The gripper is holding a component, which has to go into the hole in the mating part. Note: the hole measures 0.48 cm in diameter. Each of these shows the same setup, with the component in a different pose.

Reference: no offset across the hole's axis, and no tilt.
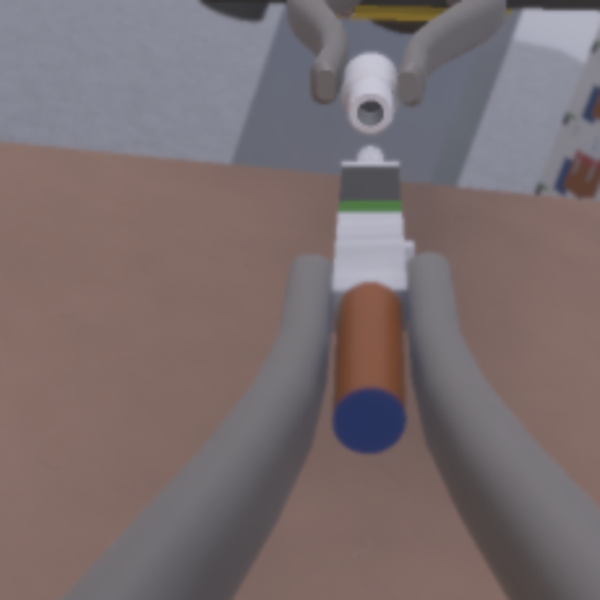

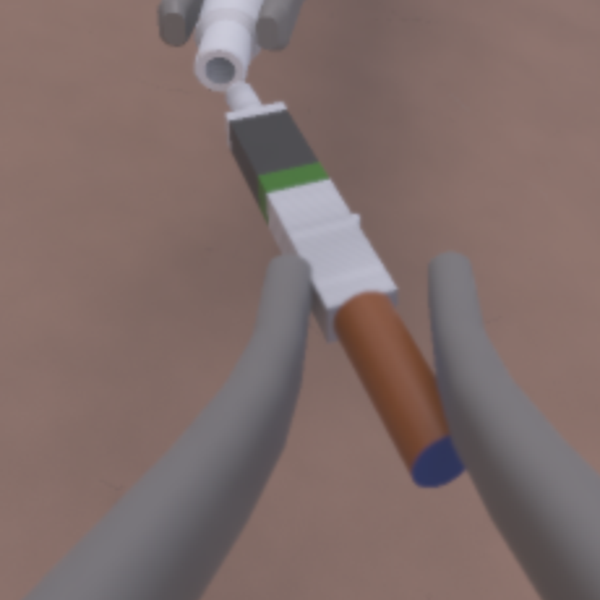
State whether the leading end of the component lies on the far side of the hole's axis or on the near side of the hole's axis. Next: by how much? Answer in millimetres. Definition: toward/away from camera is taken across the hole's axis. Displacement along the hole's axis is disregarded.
1.6 mm to the near side
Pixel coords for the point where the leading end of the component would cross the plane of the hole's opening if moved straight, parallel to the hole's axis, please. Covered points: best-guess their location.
(244, 66)

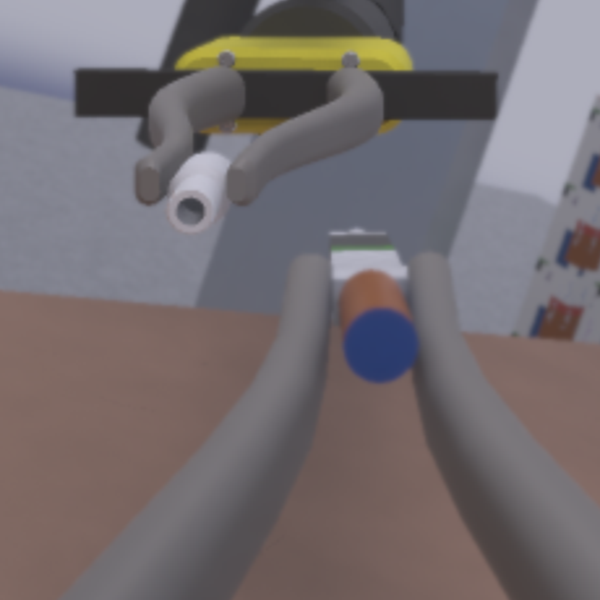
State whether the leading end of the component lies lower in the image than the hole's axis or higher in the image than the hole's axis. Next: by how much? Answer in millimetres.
2.2 mm lower
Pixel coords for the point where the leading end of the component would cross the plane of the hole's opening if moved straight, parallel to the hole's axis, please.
(355, 220)
